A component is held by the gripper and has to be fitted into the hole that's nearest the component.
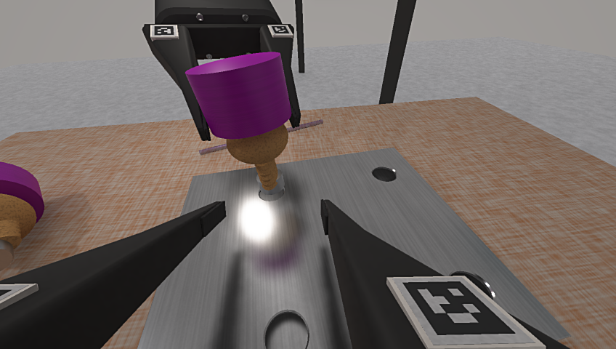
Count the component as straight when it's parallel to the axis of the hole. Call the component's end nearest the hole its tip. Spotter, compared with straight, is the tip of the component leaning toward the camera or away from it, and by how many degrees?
Toward the camera, 5°
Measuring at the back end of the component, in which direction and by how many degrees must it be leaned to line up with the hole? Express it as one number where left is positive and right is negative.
-5°
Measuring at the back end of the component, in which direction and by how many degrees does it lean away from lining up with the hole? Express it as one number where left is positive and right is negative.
+5°
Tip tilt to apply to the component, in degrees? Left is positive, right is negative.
+5°
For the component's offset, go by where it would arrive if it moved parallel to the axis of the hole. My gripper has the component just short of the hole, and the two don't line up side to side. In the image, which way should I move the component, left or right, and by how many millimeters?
Left, 1.6 mm
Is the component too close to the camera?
Yes.
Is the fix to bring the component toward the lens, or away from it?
Away from the lens, 2.5 mm.
